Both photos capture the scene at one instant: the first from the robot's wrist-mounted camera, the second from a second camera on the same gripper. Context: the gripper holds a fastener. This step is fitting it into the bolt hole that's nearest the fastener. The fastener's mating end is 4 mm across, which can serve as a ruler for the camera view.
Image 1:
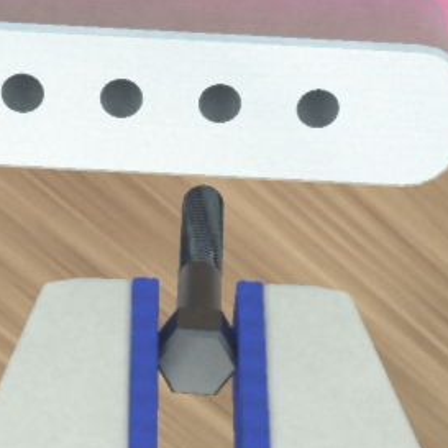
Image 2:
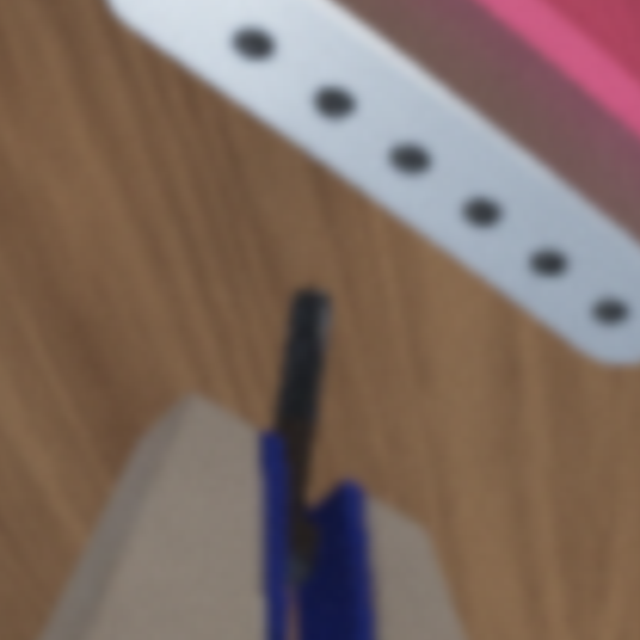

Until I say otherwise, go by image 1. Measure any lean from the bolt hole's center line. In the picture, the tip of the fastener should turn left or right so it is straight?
left
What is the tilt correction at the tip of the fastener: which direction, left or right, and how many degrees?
Left, 3°
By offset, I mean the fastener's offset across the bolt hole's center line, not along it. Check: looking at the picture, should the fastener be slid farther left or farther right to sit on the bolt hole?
Farther right
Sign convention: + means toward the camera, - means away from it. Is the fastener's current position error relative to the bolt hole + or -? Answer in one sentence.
The error is +.
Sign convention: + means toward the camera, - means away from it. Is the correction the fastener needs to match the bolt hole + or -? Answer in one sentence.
The correction is -.
